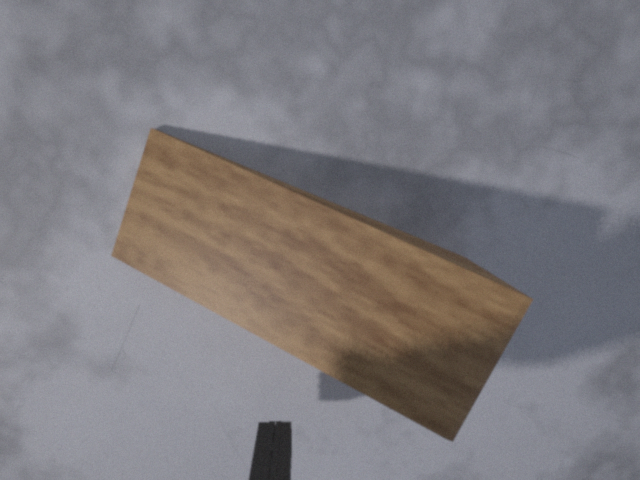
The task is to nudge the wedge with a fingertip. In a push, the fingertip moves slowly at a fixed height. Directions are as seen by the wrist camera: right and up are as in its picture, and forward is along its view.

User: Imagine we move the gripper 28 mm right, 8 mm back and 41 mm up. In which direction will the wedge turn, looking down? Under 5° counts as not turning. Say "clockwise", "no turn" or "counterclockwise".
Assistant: counterclockwise

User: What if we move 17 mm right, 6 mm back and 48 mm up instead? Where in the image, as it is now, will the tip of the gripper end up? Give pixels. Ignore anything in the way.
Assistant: (324, 297)

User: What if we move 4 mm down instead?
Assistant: (276, 447)
